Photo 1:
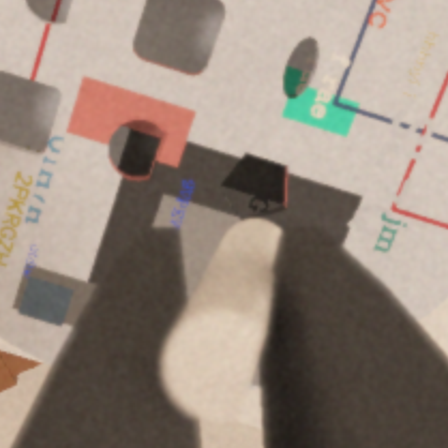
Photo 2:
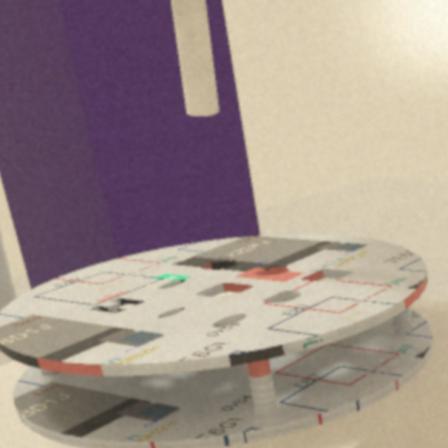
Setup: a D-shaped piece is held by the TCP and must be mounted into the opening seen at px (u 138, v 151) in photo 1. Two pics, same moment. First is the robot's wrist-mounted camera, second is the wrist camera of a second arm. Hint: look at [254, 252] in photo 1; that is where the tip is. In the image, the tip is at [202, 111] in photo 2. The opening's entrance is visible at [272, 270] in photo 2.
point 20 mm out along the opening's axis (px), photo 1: [138, 182]
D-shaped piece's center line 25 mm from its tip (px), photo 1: [244, 285]
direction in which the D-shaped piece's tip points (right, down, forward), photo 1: [0.19, -0.21, 0.96]
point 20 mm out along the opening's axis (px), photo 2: [260, 196]
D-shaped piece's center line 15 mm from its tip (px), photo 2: [194, 51]
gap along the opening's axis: 41.9 mm
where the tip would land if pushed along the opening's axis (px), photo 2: [230, 267]
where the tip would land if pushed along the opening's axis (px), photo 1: [229, 172]
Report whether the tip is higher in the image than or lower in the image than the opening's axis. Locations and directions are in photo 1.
lower
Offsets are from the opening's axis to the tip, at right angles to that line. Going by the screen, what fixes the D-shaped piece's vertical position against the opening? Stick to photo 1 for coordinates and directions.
Bring it higher
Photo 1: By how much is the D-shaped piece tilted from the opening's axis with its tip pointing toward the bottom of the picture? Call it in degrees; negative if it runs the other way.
9
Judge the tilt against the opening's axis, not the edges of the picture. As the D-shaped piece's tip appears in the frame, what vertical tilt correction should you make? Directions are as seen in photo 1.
Tip tilted up
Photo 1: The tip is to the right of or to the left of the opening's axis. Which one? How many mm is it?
13.8 mm right
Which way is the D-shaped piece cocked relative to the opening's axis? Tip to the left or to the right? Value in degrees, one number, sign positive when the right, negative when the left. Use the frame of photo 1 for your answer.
8
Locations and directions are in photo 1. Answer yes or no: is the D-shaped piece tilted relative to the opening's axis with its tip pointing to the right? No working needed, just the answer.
yes
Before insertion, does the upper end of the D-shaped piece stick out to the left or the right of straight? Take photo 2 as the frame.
right
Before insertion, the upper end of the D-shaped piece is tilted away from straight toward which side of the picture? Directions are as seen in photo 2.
Right
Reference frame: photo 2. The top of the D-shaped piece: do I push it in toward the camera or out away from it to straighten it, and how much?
Out away from the camera, 12 degrees
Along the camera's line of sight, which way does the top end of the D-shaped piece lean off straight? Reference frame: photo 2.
Toward the camera
